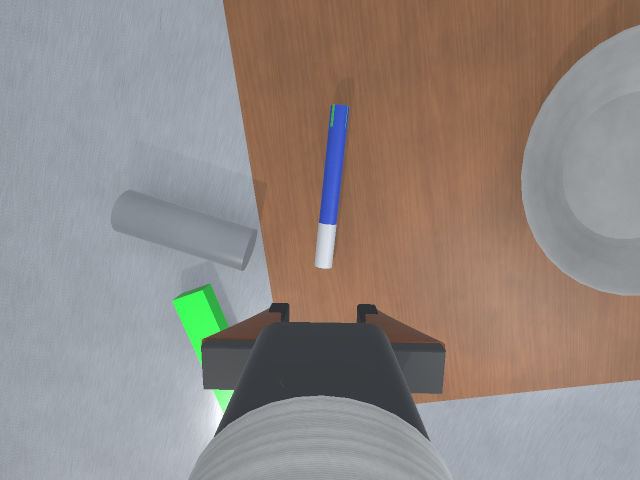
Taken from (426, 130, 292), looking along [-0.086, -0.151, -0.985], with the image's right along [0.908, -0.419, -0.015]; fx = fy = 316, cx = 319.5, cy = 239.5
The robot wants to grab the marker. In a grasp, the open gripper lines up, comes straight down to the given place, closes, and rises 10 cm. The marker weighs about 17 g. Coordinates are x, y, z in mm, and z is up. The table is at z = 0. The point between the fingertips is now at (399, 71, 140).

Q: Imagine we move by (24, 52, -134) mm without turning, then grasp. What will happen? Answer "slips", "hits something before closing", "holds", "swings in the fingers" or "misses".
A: holds
